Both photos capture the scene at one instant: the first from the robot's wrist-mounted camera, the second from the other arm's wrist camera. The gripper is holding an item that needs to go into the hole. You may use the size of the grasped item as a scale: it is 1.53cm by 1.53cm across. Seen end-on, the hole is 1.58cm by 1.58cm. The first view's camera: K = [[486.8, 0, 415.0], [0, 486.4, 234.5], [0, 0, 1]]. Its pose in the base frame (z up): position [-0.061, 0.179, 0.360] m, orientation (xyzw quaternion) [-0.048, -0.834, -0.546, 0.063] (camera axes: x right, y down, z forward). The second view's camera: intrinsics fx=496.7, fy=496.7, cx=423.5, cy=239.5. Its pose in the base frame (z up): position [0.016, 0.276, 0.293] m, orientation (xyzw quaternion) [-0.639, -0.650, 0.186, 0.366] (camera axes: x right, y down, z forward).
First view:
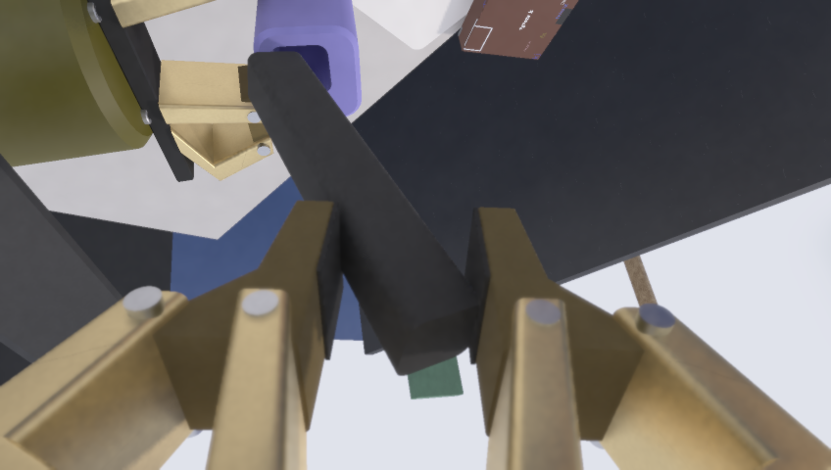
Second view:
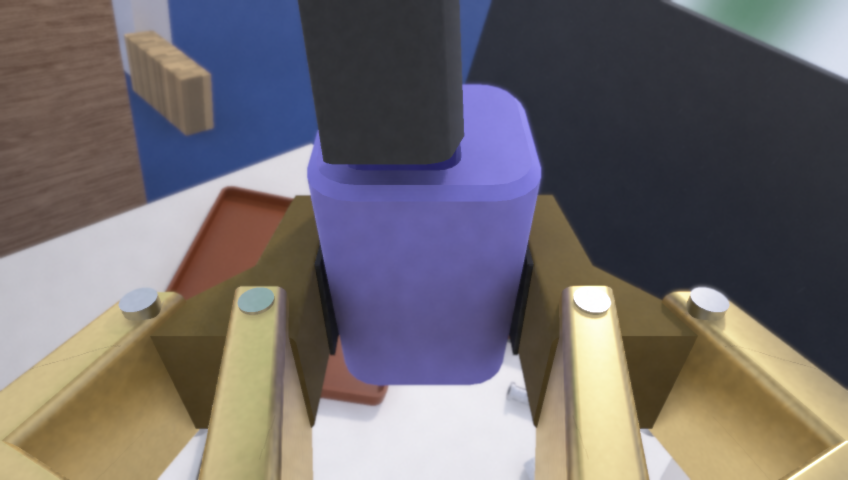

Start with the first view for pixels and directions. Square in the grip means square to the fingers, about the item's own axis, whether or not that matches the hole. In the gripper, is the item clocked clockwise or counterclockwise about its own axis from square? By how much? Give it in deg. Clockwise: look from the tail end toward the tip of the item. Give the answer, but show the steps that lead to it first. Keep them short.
Across its tip, its midline runs from (247, 79) to (302, 77)
Square in the fingers, that would run from (248, 83) to (301, 72)
So it's rolled about 11° clockwise
So: clockwise, 11 degrees
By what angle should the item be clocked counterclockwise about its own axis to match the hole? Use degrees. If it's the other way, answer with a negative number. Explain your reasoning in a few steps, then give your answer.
Across its tip, its midline runs from (247, 79) to (302, 77)
Matched to the hole, that would run from (248, 84) to (301, 71)
So it's rolled about 12° clockwise
So: 12
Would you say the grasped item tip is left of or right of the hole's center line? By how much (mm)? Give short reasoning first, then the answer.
Tip at (275, 78), hole at (302, 71)
Gap along the axis ≈ 3.2 mm
Pushed straight in, it lands at (275, 71)
Its miss has a component of 26.3 px left
Scale that way ≈ 3.64 px/mm
Offset = 26.3 / 3.64 = 7.2 mm
So: left, 7.2 mm
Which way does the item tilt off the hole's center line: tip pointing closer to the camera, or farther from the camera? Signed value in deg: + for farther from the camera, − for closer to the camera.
8
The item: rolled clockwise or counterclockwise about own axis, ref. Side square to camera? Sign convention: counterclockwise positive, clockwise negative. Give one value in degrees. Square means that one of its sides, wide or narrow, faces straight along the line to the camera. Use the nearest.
-30
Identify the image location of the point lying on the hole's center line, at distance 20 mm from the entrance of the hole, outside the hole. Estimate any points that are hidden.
(302, 115)
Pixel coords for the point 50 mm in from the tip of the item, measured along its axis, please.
(343, 186)
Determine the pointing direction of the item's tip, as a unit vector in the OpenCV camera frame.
[-0.47, -0.66, 0.58]
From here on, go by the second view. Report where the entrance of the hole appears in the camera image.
(402, 136)
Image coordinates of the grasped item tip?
(397, 146)
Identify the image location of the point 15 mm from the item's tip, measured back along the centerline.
(384, 12)
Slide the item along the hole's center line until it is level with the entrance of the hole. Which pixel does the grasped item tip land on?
(398, 167)
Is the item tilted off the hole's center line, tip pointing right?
yes
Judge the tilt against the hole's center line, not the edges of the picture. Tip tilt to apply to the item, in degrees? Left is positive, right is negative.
+3°
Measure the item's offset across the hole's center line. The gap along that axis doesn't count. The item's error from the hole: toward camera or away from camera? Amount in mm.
Toward camera, 7.2 mm.
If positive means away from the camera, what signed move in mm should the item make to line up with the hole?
+7.2 mm
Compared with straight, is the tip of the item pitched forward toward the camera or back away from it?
The tip is pitched forward toward the camera.
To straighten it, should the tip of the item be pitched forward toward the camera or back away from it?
The tip should be pitched back away from the camera.
